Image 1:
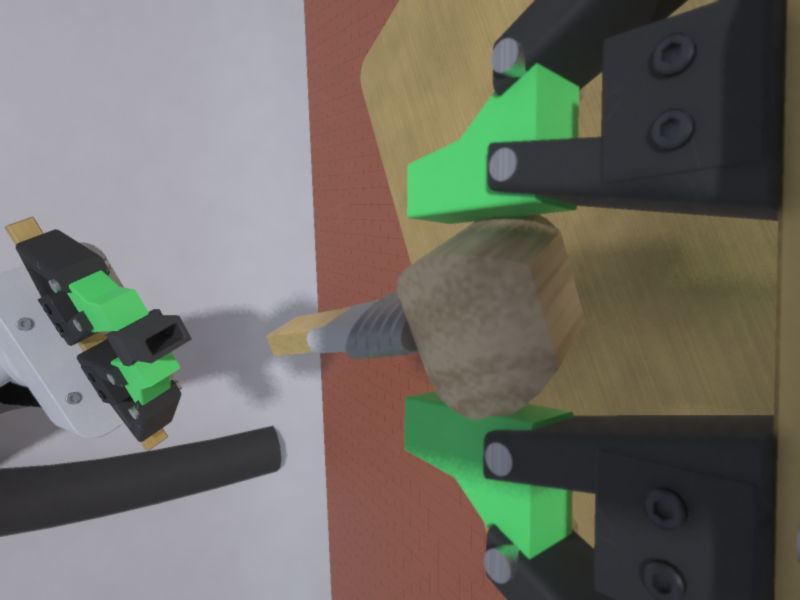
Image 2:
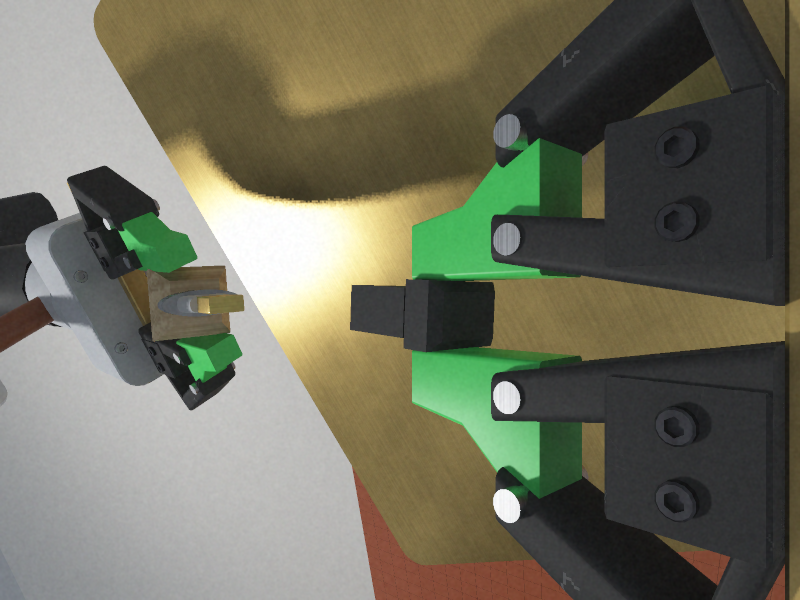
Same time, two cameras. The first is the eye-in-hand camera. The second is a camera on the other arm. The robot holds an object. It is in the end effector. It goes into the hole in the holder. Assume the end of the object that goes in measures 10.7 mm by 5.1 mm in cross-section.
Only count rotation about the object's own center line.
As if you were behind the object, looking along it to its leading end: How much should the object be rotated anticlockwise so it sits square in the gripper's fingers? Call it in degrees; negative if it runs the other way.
-22
